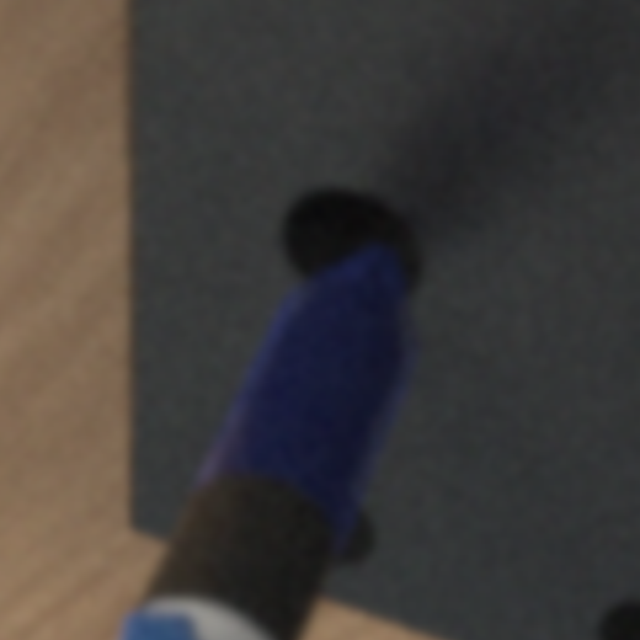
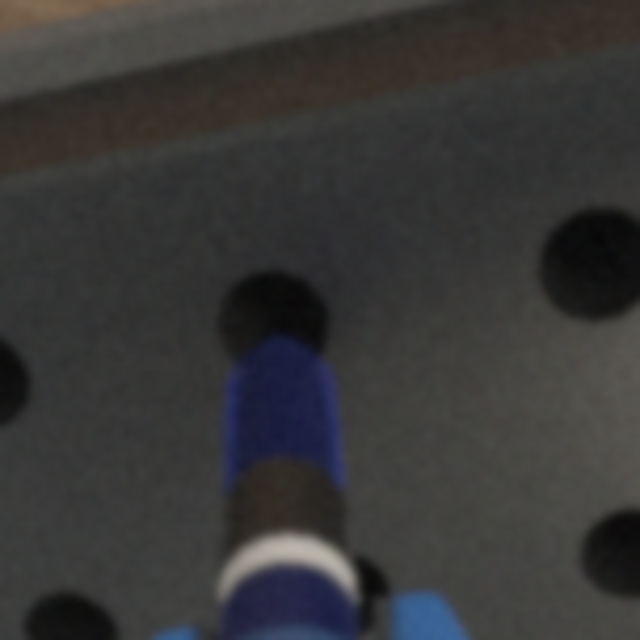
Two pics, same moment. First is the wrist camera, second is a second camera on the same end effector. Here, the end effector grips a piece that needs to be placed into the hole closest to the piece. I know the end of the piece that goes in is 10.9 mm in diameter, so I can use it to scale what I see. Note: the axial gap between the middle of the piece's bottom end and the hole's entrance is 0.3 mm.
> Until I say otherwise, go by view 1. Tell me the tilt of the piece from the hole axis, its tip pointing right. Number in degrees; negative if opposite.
-3
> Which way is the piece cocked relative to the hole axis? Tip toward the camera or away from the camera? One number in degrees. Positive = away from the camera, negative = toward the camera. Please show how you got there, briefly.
Tip at (380, 262)
30 mm back along its center line: (268, 516)
If it were straight, that would be at (230, 539)
The difference has a component of 34.6 px toward the camera
At about 8.66 px/mm, that's 34.6 / 8.66 = 4.0 mm
Its back end leans asin(4.0 / 30) = 8° that way, so its tip points away from the camera
=> 8
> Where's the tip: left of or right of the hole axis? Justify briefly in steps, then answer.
Tip at (380, 262), hole at (351, 250)
Gap along the axis ≈ 0.3 mm
Pushed straight in, it lands at (382, 259)
Its miss has a component of 32.0 px right
Scale that way ≈ 12.84 px/mm
Offset = 32.0 / 12.84 = 2.5 mm
=> right
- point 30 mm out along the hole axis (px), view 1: (198, 524)
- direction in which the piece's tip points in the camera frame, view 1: [0.32, -0.74, 0.58]
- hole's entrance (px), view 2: (273, 325)
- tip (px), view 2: (279, 349)
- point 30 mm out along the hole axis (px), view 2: (232, 456)
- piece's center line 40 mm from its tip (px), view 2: (286, 563)
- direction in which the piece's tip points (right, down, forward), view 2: [-0.02, -0.63, 0.78]
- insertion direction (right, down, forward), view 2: [0.11, -0.58, 0.81]
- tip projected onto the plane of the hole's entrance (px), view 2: (279, 348)
